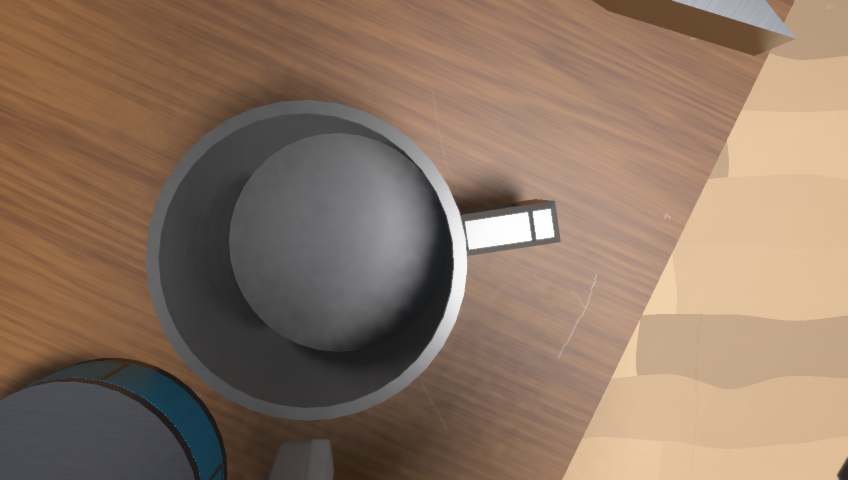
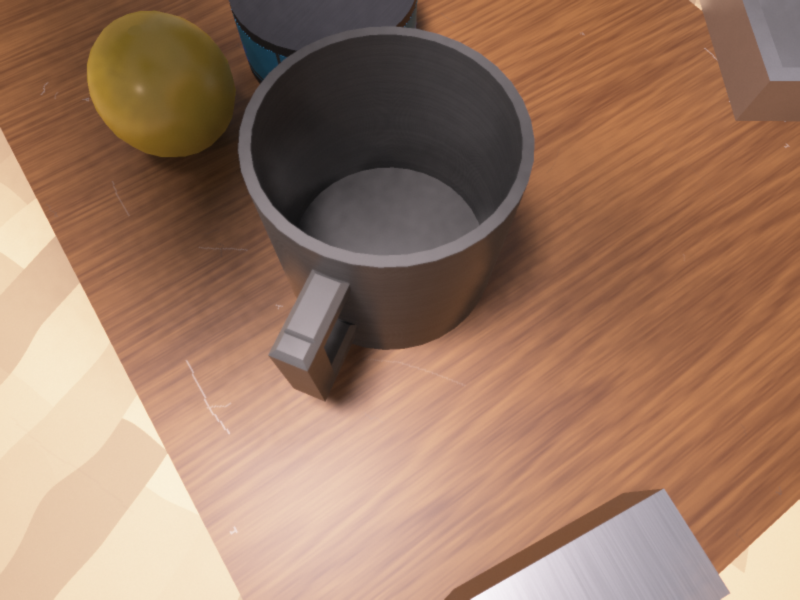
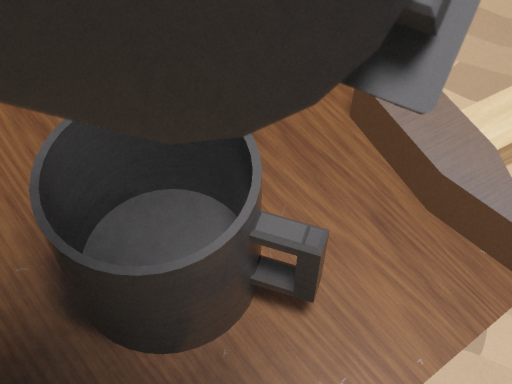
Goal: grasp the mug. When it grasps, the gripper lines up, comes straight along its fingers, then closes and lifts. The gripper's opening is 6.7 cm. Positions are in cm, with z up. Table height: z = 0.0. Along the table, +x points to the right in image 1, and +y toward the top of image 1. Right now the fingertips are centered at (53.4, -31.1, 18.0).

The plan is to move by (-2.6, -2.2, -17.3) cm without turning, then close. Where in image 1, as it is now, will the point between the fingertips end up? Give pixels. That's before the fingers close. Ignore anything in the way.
(415, 345)

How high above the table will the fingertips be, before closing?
0.7 cm

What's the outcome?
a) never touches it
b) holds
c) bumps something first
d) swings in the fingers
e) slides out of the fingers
c
